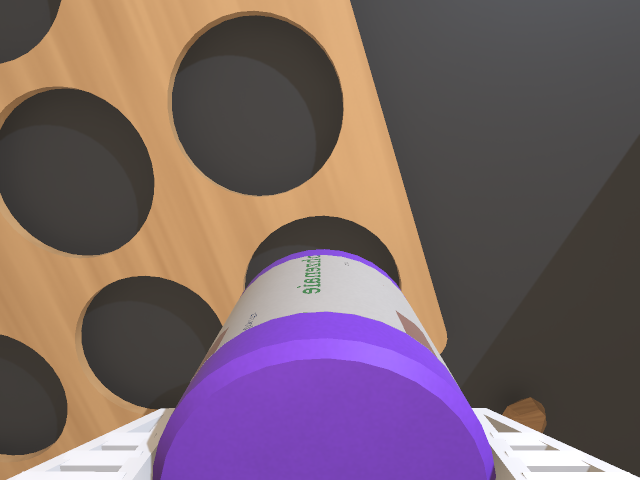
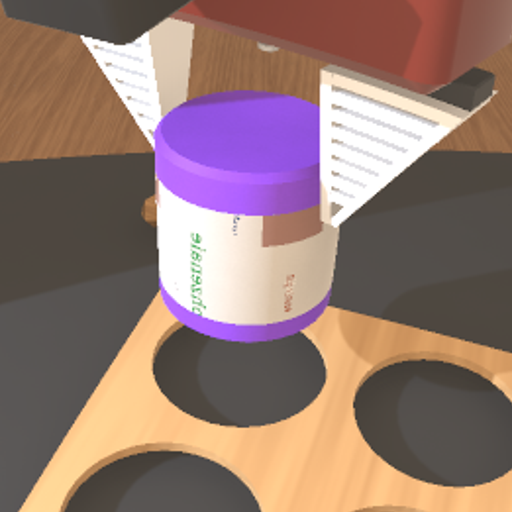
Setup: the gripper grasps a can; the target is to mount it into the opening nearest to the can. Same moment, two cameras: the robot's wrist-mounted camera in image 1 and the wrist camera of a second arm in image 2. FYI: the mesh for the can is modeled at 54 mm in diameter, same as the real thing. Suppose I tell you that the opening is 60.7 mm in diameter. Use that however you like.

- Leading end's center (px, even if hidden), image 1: [322, 334]
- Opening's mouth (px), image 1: [322, 294]
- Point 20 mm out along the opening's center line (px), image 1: [322, 316]
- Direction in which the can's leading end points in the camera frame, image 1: [0.01, -0.21, 0.98]
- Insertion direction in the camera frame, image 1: [0.01, -0.21, 0.98]
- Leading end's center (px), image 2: [245, 289]
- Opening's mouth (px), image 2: [240, 361]
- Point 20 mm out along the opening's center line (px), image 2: [242, 317]
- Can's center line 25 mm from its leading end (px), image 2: [248, 224]
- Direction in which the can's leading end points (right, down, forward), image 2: [0.00, 0.68, 0.73]
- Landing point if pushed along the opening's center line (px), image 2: [242, 359]
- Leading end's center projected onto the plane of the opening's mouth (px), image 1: [322, 297]

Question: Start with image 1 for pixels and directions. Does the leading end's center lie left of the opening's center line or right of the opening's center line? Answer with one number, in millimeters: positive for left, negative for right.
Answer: 0.0

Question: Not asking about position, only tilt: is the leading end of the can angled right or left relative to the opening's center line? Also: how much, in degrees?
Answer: 0 degrees

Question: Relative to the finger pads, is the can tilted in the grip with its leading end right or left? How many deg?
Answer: 0 degrees
